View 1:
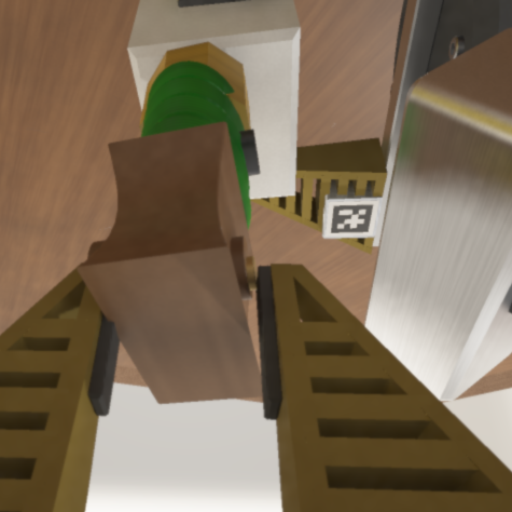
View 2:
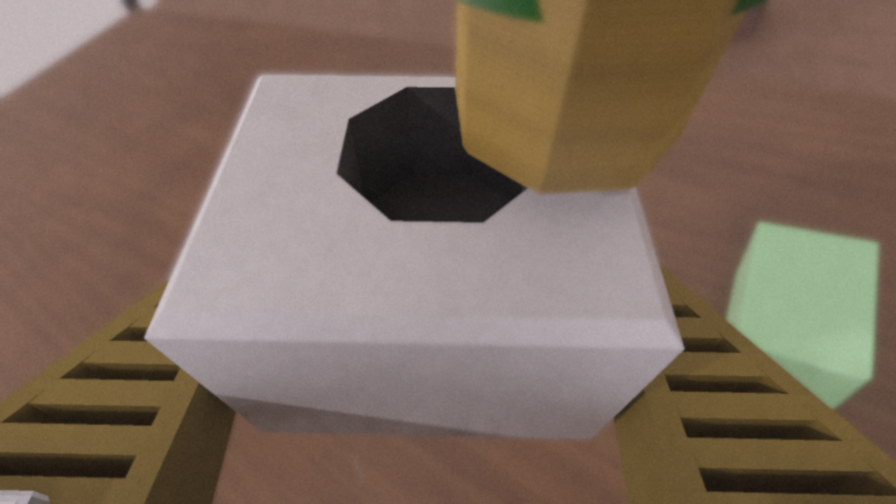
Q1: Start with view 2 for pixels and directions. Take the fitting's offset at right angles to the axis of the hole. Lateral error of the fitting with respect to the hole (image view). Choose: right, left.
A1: Right
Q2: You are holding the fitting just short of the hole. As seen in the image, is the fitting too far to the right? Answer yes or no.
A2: Yes
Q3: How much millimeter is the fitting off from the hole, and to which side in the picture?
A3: 12.7 mm to the right
